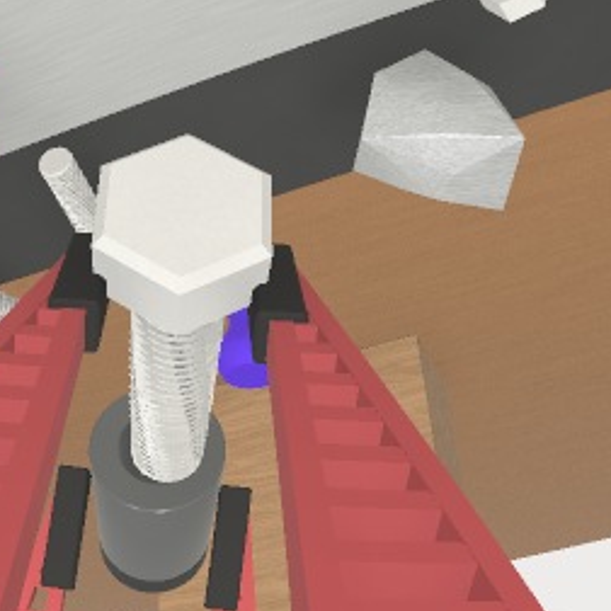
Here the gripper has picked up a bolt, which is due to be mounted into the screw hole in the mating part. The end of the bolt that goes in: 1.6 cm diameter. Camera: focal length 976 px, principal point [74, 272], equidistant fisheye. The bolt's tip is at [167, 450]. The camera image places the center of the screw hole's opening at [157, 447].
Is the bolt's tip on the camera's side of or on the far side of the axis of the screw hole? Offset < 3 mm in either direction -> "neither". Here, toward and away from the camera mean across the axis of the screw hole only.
neither
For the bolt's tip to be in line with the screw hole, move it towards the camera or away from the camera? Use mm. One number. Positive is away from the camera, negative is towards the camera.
0.7
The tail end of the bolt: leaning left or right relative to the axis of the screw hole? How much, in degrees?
Right, 1 degree
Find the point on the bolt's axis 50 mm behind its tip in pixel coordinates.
[176, 334]
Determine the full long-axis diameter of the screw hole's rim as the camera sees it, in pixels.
79 px
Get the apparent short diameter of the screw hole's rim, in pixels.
72 px
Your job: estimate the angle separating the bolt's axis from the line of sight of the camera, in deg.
23 degrees
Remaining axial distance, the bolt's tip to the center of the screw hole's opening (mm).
0.3 mm
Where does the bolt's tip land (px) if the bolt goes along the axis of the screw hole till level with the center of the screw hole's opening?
[167, 450]
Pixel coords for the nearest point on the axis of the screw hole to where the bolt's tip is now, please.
[157, 446]
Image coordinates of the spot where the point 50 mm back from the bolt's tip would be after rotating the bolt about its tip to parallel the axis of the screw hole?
[173, 332]
